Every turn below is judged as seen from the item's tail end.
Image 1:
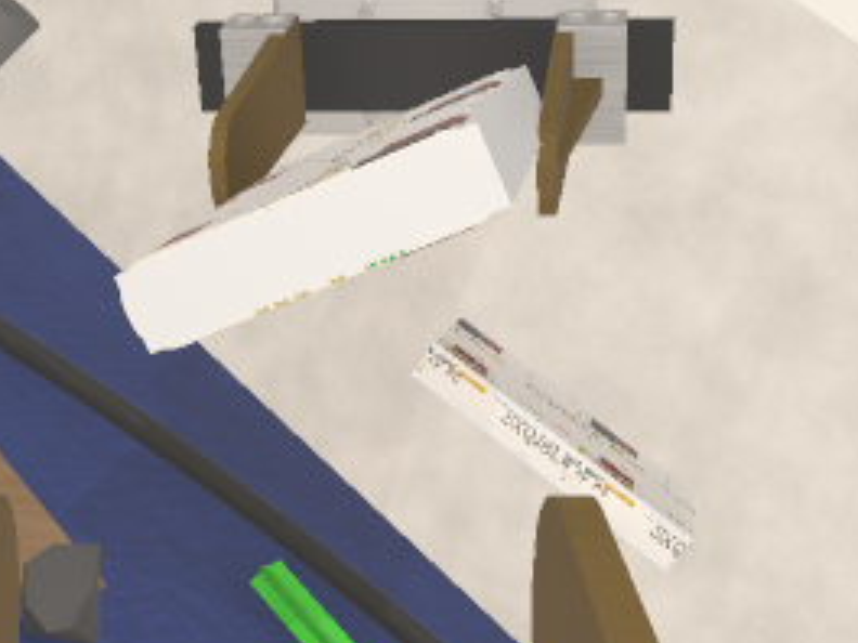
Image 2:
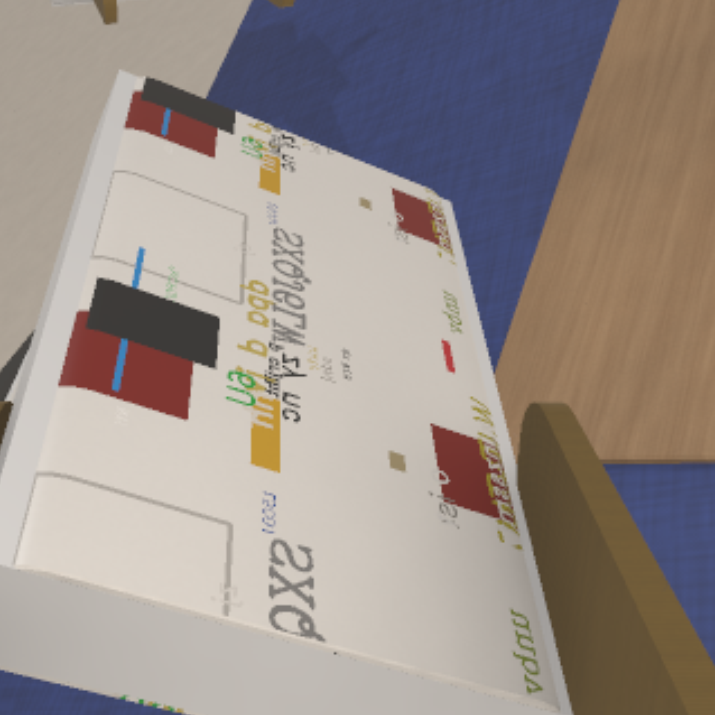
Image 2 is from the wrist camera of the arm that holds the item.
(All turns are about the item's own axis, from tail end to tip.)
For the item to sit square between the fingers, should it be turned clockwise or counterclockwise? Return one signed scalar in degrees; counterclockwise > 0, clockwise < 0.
23
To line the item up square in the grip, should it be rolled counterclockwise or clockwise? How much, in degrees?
23° counterclockwise
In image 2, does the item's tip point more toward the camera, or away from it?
away
